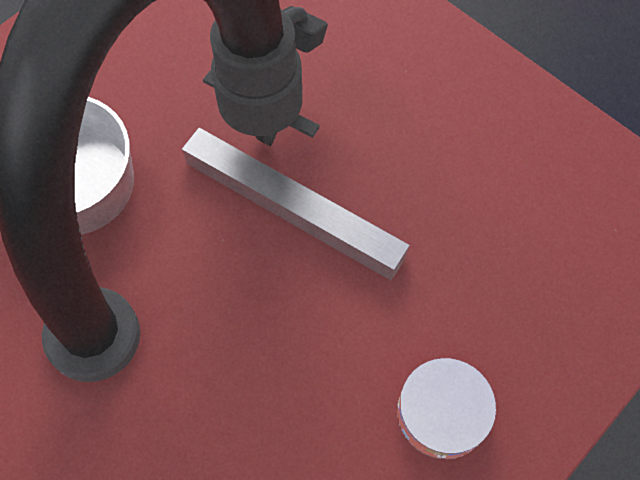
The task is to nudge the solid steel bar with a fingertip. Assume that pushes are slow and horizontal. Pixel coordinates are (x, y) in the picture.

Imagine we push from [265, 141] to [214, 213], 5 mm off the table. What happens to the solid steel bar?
It slides, and turns counterclockwise by about 30° (seen from above).
